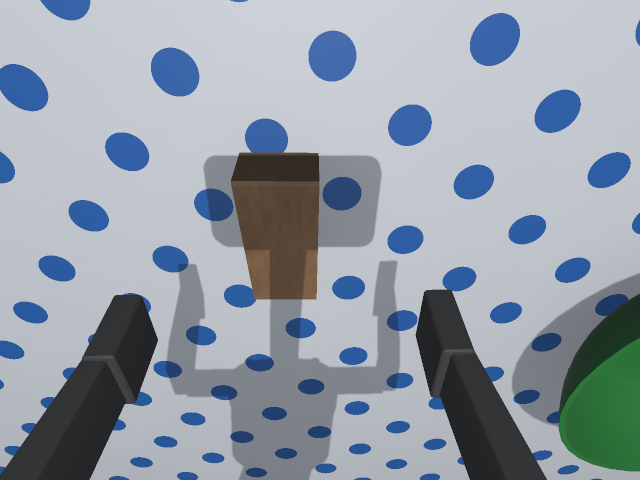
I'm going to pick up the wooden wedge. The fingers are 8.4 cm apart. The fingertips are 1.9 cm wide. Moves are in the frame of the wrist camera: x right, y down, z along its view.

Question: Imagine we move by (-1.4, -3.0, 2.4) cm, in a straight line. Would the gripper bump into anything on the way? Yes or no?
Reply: No

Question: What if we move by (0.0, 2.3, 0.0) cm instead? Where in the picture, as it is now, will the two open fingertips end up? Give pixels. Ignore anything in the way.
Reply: (151, 391) and (419, 386)

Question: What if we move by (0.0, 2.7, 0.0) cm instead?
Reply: (151, 405) and (419, 400)

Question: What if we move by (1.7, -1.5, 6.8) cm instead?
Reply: (244, 259) and (420, 257)

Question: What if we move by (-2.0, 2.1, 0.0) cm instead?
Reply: (86, 384) and (355, 379)

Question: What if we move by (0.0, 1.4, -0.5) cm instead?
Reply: (145, 368) and (423, 363)

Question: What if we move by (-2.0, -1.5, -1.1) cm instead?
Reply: (67, 271) and (359, 267)

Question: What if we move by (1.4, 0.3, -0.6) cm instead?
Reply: (189, 332) and (469, 327)
